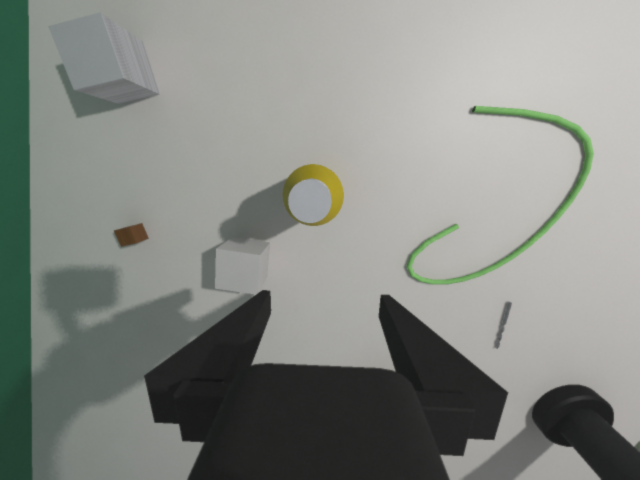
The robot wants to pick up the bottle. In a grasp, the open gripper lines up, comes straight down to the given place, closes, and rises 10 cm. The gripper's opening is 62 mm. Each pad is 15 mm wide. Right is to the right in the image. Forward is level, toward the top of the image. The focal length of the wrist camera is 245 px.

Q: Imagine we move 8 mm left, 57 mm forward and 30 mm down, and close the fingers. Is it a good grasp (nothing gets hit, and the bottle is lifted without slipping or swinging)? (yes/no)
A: no
